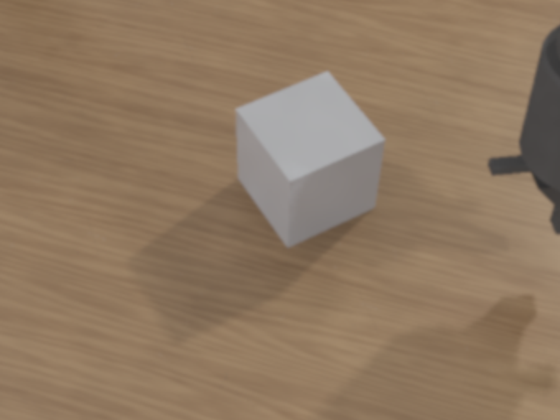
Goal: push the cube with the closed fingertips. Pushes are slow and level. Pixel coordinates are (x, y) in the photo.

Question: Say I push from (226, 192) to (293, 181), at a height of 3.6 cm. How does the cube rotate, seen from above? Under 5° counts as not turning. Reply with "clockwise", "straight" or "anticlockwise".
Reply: anticlockwise
